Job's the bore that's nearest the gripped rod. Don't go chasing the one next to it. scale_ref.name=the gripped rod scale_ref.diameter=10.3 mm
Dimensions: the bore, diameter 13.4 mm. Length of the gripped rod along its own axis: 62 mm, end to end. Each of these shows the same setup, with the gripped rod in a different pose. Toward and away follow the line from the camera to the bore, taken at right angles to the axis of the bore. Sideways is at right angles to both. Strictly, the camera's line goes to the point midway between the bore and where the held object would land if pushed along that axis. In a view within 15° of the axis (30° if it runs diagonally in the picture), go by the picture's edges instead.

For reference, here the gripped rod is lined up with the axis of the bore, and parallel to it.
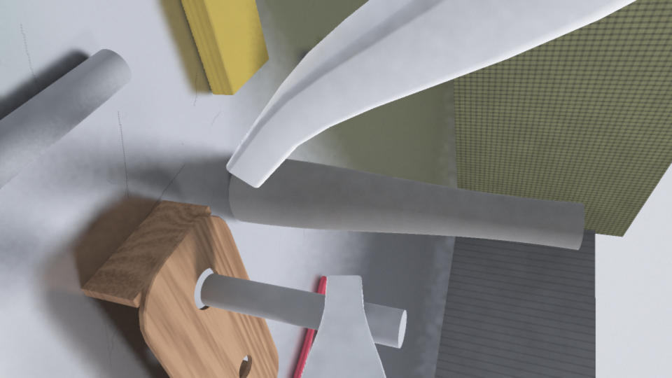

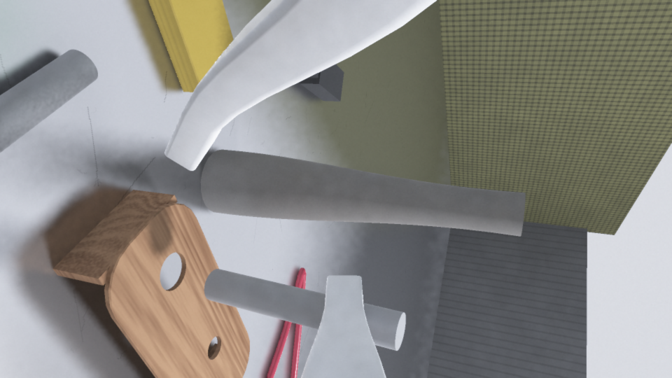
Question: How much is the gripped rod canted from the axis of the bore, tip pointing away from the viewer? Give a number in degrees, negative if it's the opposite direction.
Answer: +3

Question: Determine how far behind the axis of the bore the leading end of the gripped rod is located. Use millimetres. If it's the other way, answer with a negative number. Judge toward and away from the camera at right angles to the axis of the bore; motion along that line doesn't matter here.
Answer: -3
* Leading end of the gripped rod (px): (214, 284)
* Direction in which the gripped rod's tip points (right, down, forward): [-0.91, -0.12, 0.39]

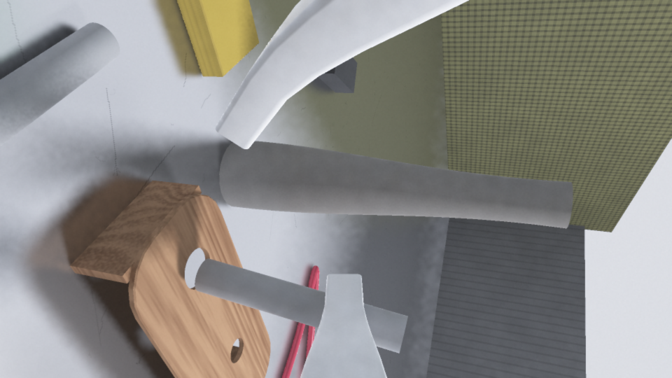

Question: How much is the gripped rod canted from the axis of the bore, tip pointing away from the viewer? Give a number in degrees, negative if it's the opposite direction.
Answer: -8

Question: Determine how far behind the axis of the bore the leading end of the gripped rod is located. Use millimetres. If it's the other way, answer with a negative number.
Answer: -4
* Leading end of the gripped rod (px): (203, 274)
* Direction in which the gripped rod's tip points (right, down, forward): [-0.95, -0.23, 0.20]

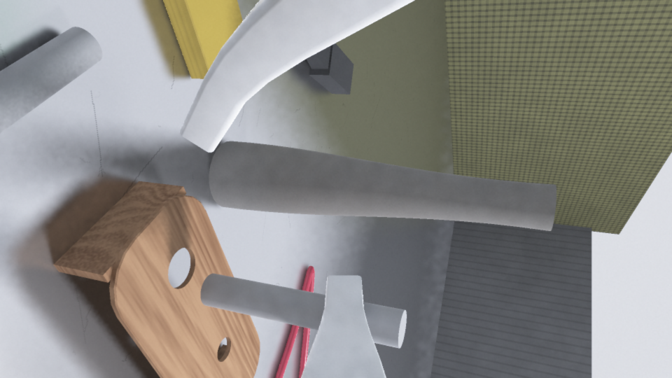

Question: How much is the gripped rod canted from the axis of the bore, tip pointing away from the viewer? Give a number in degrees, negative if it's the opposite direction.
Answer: 0

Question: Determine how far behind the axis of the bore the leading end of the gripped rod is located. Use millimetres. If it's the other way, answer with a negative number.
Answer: +3
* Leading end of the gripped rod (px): (210, 289)
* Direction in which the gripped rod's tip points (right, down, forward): [-0.94, -0.10, 0.34]

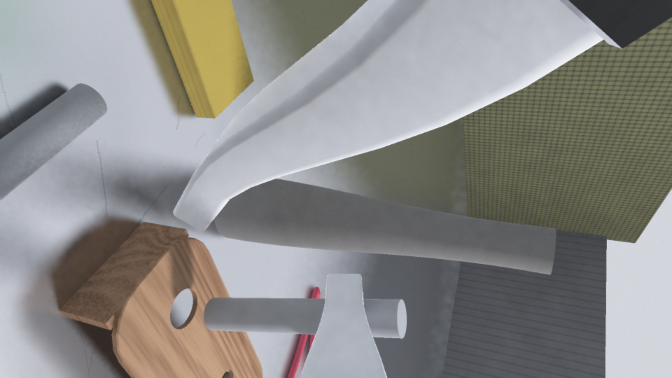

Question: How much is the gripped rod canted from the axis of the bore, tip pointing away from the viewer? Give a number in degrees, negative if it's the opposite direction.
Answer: +5

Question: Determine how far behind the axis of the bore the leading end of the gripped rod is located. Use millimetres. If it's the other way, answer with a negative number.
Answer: 0
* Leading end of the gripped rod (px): (213, 313)
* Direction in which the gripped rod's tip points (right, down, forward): [-0.92, 0.08, 0.38]

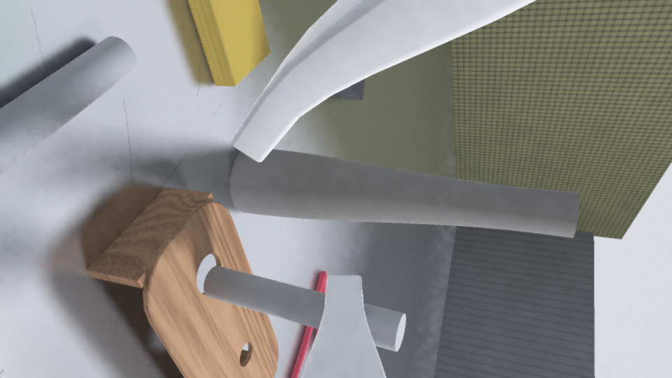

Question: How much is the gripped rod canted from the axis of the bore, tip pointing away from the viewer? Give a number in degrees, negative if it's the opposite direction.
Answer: +2

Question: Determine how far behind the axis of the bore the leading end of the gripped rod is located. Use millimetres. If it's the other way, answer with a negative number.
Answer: 0
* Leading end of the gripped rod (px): (213, 281)
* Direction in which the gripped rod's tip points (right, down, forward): [-0.92, -0.15, 0.37]

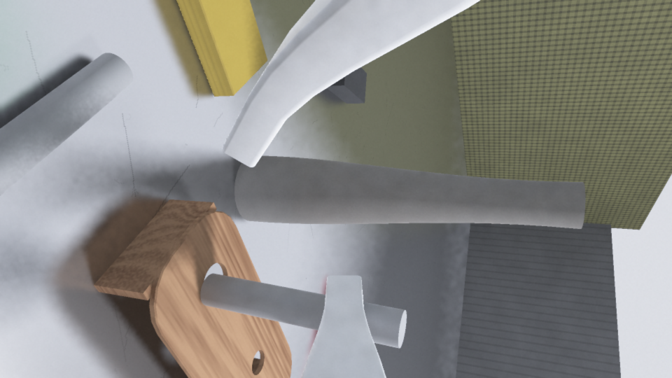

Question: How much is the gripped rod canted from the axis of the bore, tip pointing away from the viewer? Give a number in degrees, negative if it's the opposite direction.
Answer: -2

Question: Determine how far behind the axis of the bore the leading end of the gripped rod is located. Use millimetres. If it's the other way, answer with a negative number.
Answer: -3
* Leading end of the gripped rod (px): (210, 289)
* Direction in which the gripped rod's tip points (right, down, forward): [-0.94, -0.10, 0.34]
